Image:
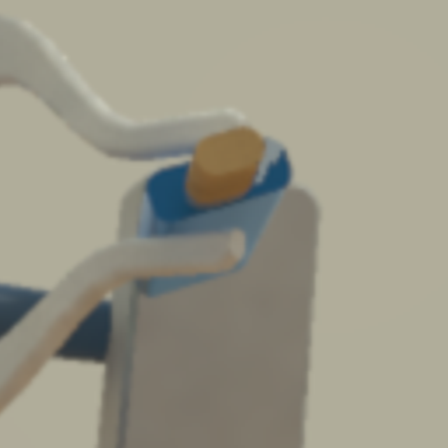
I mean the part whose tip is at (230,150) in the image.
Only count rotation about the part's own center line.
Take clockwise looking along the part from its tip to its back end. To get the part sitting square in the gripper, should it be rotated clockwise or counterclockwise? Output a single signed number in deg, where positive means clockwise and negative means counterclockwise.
22
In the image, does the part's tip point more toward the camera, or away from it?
Toward
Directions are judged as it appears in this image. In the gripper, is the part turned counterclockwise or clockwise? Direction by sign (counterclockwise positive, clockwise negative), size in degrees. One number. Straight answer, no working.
22
